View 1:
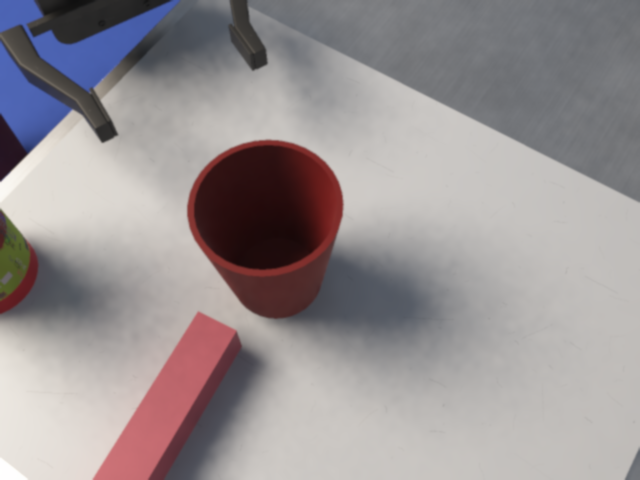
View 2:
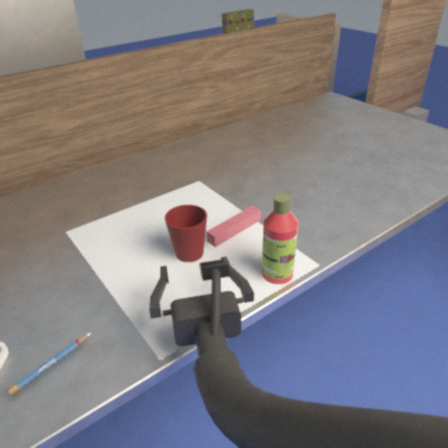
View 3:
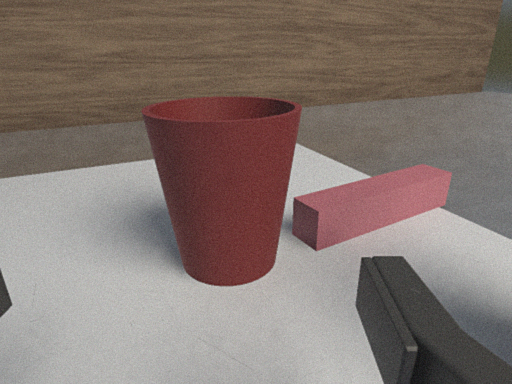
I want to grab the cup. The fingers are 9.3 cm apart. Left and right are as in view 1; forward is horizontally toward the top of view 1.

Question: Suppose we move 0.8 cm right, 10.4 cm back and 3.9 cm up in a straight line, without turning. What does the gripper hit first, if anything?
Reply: The cup
